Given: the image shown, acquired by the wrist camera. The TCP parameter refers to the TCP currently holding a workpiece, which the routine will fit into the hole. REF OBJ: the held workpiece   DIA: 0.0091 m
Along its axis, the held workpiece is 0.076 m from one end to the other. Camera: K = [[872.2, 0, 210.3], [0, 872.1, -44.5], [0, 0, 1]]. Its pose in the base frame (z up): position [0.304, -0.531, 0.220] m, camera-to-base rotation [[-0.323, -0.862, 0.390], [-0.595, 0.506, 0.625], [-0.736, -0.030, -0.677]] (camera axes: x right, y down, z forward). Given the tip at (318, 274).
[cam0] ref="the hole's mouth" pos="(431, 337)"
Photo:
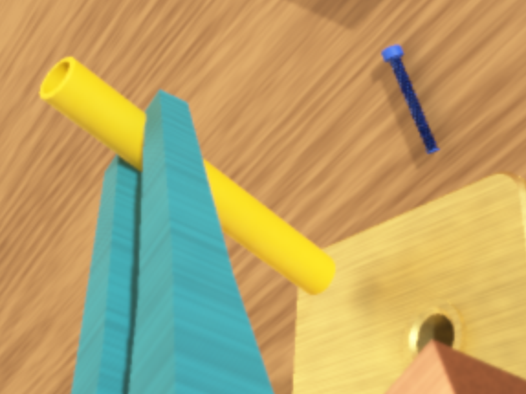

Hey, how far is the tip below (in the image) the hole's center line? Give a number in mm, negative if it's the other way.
-1.8
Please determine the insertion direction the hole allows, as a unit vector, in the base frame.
[-0.53, 0.00, -0.85]
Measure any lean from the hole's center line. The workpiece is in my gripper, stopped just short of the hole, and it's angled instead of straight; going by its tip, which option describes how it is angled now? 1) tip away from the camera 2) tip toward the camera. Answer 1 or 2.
1
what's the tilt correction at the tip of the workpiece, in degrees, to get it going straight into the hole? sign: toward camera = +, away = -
+6.0°
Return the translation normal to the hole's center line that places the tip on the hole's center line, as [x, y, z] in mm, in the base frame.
[-13.7, -23.5, 8.6]
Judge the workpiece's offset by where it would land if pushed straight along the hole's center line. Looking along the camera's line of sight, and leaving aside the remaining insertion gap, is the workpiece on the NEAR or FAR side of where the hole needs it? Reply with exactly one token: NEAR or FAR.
FAR
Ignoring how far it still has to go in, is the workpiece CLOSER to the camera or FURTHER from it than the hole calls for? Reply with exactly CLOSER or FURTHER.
FURTHER
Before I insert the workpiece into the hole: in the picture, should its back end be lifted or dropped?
Dropped
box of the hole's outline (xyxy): [412, 312, 450, 364]
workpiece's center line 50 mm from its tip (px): (156, 152)
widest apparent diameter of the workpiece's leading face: 43 px
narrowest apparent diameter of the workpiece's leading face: 29 px
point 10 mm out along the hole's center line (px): (393, 320)
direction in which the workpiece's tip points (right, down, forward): [0.67, 0.62, 0.41]
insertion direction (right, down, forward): [0.79, 0.48, 0.36]
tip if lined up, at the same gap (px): (400, 323)
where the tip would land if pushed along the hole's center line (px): (346, 287)
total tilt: 10.7°
